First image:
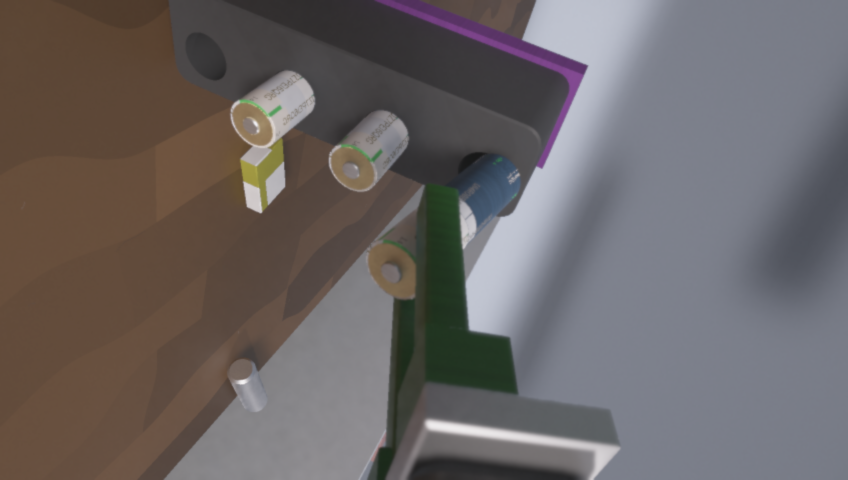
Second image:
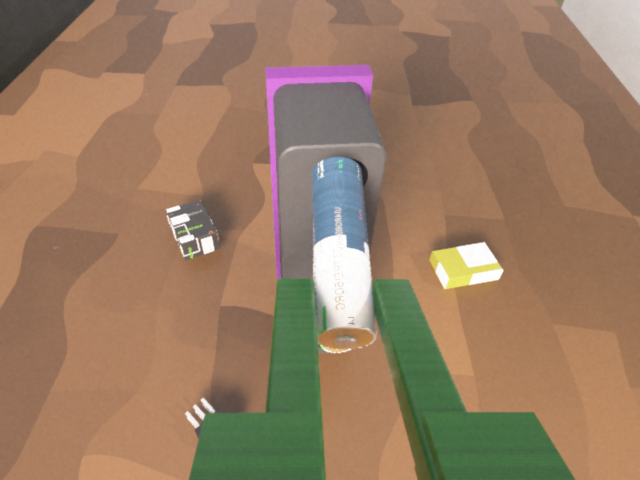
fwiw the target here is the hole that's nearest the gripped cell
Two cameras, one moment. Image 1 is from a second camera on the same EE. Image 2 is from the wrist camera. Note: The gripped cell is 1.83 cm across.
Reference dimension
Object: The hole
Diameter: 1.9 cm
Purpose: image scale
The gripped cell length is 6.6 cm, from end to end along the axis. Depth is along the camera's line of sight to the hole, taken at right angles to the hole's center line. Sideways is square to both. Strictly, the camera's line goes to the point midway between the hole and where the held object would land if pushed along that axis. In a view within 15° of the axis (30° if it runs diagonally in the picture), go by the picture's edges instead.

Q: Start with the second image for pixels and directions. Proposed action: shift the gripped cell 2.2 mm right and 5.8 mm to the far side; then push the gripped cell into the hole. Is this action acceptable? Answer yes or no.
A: No. Swing the gripped cell's tail end 7° right and 8° to the near side, pivoting on its leading end. Then make that move, and push it straight in.
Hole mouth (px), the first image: x=482, y=175
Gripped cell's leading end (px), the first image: x=496, y=178
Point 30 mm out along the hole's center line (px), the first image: x=453, y=223
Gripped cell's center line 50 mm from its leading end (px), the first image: x=422, y=244
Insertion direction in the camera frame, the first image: [0.39, -0.59, 0.70]
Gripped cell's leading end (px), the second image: x=336, y=173
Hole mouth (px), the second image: x=343, y=178
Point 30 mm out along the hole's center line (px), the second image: x=356, y=234
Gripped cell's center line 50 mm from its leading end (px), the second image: x=343, y=293
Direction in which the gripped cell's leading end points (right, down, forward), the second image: [-0.01, -0.83, 0.55]
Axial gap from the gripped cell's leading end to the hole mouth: 3.2 mm
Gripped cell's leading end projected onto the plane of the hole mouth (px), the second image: x=335, y=167
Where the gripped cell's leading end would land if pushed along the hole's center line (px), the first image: x=499, y=173
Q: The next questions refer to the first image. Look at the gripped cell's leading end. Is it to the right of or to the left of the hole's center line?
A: Right
